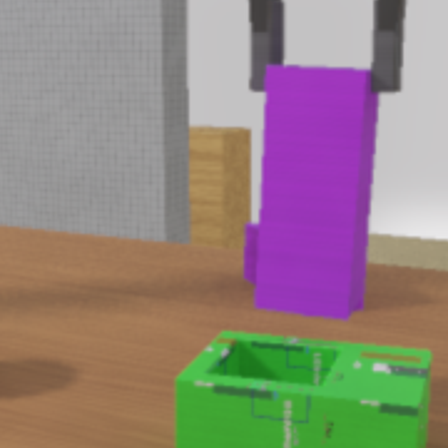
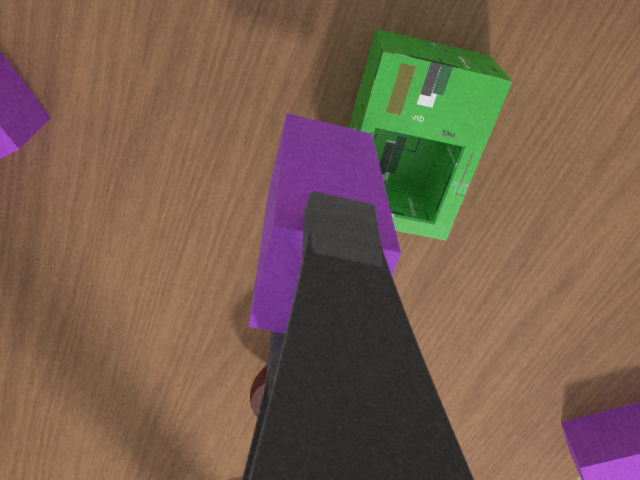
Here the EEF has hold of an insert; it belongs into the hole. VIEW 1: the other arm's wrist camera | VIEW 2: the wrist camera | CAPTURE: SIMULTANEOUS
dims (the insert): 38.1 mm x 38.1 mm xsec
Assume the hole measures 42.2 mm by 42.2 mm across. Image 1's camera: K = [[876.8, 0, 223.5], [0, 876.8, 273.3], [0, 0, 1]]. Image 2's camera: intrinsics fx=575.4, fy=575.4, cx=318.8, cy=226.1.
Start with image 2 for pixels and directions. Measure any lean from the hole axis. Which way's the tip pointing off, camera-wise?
Away from the camera.
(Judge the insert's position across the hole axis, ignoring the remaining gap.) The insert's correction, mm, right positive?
38.7 mm
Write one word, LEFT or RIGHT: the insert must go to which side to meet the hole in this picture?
RIGHT
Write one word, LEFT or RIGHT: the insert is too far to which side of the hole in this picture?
LEFT
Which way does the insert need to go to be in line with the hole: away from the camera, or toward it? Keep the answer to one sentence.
It needs to go away from the camera.
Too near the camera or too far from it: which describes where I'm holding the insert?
Too near the camera.
